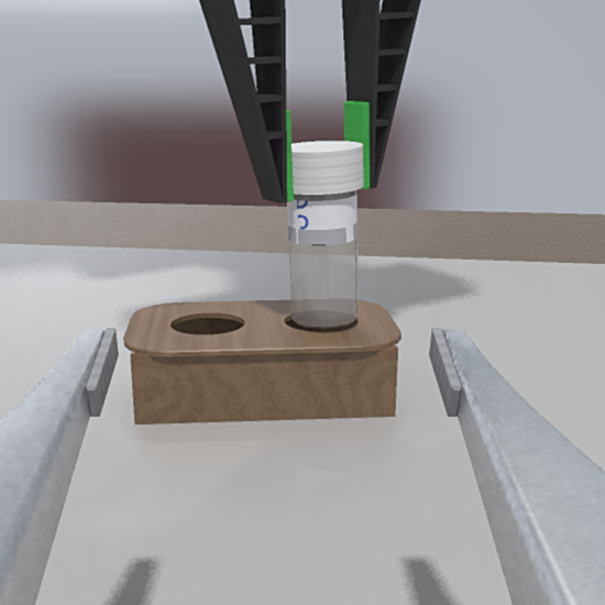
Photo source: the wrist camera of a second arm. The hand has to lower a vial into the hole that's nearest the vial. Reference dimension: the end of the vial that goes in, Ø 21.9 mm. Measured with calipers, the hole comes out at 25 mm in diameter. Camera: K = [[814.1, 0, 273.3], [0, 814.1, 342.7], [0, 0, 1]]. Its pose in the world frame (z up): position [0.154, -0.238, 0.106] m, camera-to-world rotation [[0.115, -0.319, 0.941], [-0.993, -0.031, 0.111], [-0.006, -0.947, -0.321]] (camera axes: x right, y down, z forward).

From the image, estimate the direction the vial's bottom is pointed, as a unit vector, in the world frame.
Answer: [0.04, -0.04, -1.00]
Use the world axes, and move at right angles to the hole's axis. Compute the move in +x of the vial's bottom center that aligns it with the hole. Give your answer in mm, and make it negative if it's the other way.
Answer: 4.0
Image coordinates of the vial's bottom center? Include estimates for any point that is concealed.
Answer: [324, 318]
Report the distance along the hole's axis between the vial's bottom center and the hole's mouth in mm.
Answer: 1.9 mm
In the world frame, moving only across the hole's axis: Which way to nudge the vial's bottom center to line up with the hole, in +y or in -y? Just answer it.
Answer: +y
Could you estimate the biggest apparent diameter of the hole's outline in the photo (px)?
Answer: 74 px
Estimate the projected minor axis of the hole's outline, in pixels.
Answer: 22 px
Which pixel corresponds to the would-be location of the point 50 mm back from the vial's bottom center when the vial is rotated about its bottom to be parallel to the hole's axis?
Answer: [327, 165]
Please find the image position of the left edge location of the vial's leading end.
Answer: [295, 319]
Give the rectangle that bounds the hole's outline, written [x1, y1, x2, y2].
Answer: [284, 310, 358, 332]
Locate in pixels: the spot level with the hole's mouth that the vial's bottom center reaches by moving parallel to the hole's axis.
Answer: [324, 324]
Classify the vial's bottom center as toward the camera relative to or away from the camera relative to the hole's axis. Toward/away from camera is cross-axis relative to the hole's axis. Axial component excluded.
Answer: Toward
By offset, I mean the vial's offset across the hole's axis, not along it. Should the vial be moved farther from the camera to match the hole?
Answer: Yes
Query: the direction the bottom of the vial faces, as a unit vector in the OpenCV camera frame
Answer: [0.05, 0.94, 0.35]
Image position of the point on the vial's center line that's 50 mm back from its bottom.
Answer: [320, 166]
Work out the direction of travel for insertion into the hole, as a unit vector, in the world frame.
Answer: [0.00, 0.00, -1.00]
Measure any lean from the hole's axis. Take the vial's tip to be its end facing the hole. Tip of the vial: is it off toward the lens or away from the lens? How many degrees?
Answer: Away from the lens, 1.9°
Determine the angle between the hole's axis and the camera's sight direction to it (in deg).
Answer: 72.9°
